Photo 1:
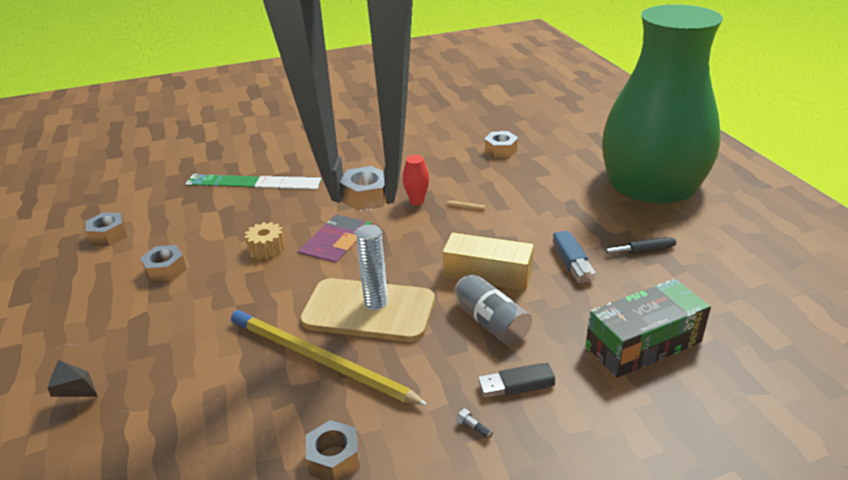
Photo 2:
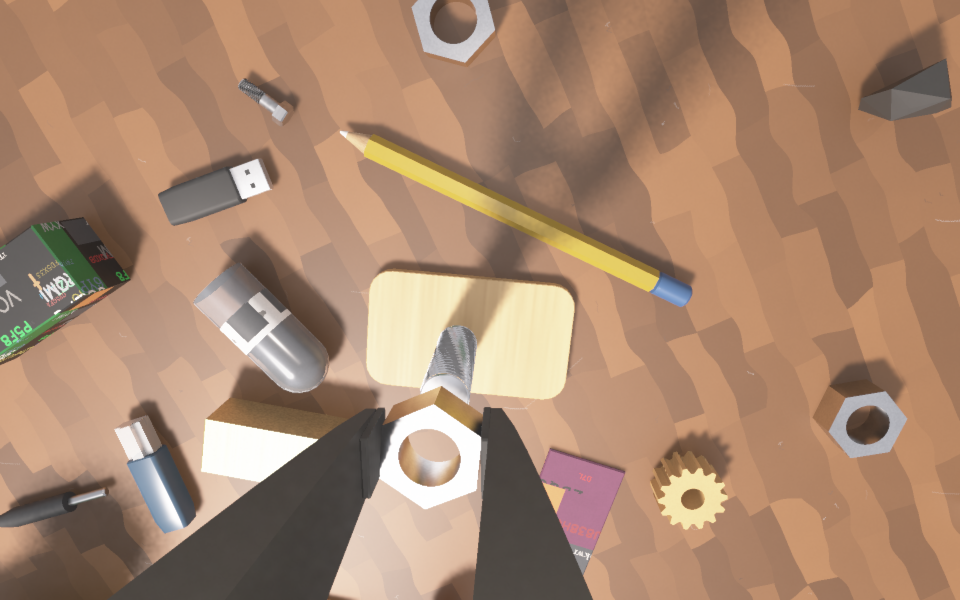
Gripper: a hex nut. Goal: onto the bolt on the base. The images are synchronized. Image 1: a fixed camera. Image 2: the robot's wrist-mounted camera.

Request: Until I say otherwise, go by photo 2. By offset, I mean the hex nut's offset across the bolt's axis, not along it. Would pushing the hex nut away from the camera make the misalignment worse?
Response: Yes

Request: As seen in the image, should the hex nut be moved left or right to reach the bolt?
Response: Left

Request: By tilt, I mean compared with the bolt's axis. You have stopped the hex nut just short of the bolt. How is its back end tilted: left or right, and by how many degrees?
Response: Left, 3°

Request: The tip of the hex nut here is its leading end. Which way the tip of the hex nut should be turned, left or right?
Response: It should be turned to the left.
